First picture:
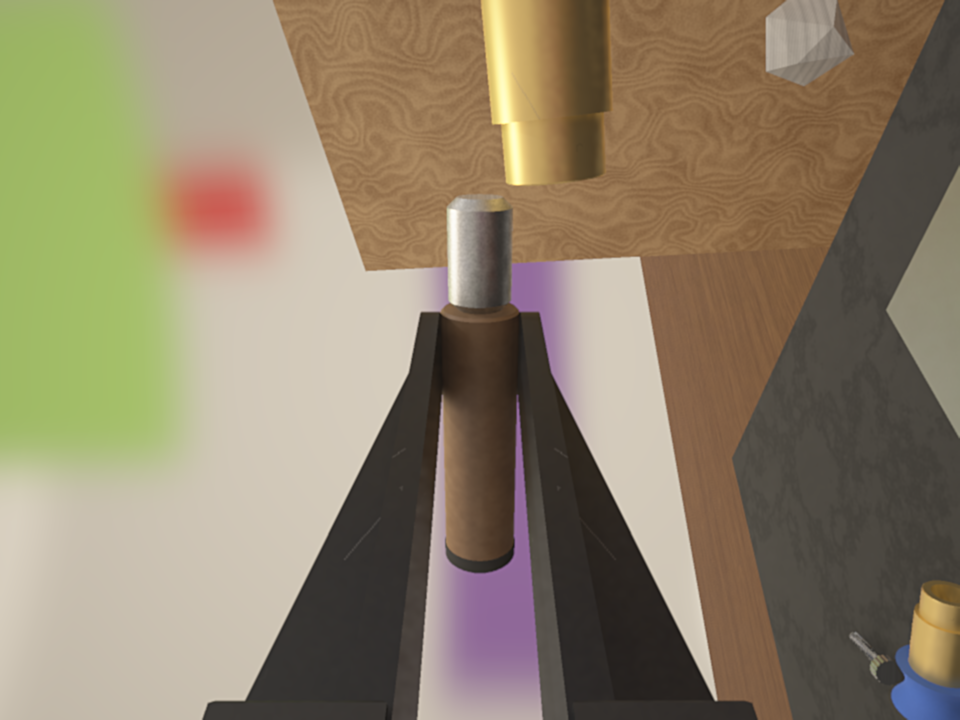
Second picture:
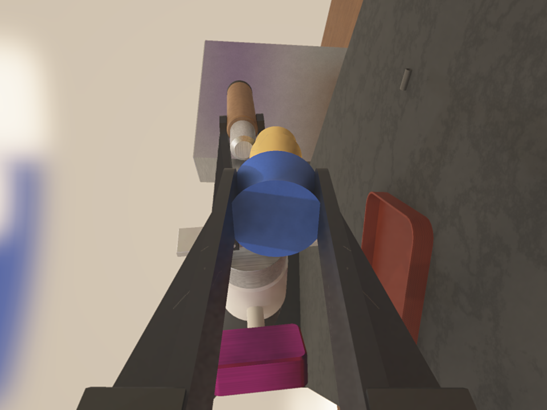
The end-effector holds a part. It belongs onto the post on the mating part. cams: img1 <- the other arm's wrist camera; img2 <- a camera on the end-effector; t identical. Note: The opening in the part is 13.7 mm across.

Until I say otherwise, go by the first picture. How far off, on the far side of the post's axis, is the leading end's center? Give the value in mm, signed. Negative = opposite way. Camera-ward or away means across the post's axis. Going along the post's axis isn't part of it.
3.8
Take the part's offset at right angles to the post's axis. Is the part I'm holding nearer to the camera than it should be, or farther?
It's farther than it should be.
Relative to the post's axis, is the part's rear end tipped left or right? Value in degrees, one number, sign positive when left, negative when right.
6
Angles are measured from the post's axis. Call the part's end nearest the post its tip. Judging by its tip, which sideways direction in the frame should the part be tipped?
Left
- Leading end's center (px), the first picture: [555, 178]
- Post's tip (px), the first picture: [480, 196]
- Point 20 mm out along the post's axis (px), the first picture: [480, 88]
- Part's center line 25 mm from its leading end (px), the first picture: [547, 42]
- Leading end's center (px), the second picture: [275, 145]
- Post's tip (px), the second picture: [243, 149]
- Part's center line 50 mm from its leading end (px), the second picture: [275, 206]
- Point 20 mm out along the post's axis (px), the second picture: [245, 170]
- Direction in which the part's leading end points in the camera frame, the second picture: [0.00, -0.58, 0.82]
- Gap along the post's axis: 3.2 mm
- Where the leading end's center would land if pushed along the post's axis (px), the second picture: [275, 142]
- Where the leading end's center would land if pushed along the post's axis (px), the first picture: [554, 195]
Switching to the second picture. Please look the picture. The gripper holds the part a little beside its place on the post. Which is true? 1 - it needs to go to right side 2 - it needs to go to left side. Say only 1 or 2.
2
